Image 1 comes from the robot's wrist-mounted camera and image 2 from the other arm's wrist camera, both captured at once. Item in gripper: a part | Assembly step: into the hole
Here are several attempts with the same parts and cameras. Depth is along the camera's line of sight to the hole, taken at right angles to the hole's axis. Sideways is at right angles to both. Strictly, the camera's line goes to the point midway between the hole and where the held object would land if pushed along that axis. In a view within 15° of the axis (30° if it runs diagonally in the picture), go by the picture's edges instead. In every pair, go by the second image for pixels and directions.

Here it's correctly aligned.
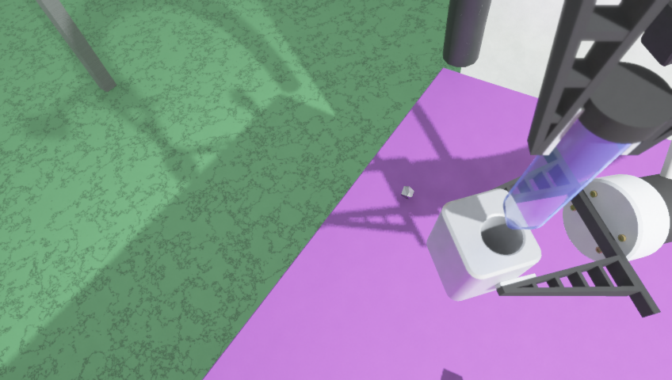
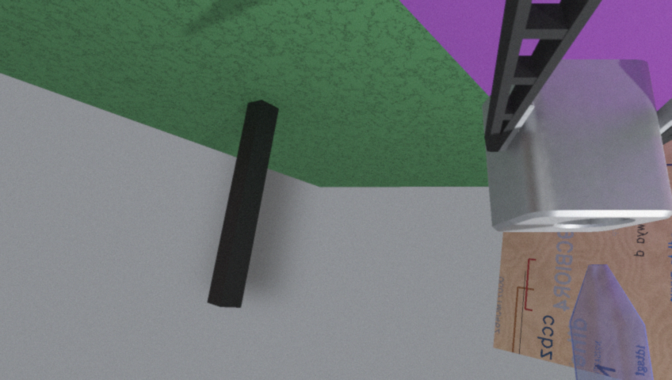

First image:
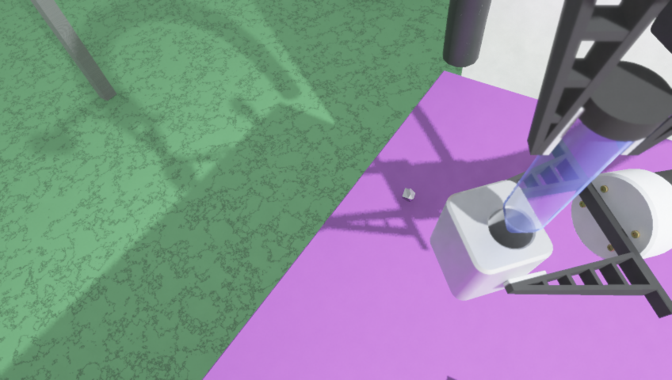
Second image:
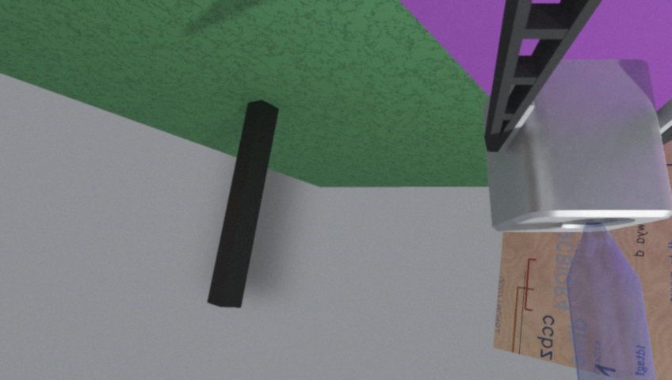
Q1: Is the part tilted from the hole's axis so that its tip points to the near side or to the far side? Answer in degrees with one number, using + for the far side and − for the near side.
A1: 0
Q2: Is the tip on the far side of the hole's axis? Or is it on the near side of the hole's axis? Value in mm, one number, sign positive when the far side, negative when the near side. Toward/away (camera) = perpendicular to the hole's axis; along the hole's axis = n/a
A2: 0
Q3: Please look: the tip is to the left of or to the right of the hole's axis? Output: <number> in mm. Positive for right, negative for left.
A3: 0
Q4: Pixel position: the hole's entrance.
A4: [592, 223]
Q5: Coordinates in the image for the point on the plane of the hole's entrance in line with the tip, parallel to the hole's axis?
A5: [593, 223]
